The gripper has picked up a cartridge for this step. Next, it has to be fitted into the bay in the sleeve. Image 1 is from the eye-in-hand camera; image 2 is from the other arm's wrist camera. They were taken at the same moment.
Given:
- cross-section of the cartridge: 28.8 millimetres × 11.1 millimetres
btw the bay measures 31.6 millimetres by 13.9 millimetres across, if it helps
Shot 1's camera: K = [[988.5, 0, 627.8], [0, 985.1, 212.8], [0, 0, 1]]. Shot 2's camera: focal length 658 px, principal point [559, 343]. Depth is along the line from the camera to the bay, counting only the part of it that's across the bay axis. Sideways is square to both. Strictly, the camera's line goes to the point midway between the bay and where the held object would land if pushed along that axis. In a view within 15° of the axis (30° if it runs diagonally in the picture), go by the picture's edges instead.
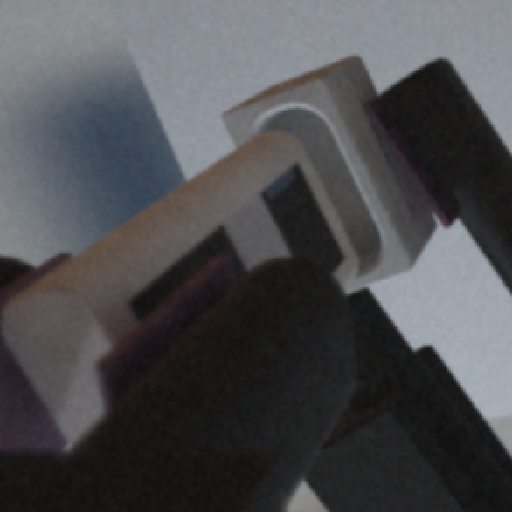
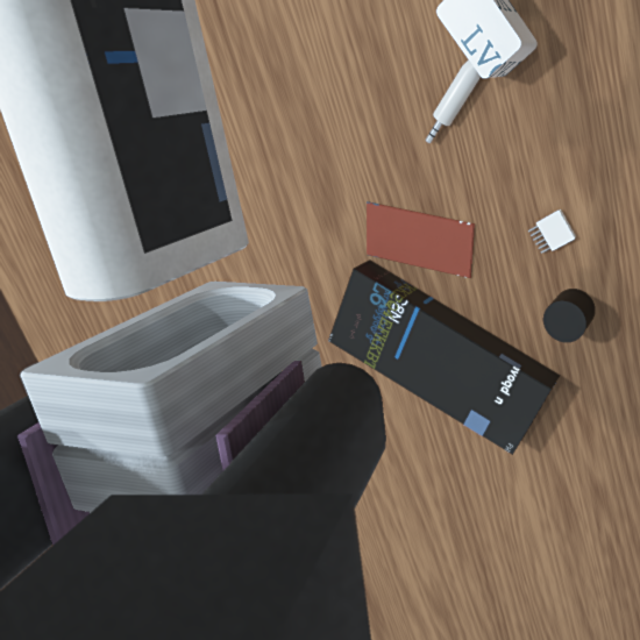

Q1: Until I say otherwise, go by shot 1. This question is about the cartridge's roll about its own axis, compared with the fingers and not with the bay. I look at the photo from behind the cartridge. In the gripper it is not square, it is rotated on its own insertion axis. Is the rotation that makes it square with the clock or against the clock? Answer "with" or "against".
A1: with
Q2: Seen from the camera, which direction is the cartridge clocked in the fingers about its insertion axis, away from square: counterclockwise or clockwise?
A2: counterclockwise
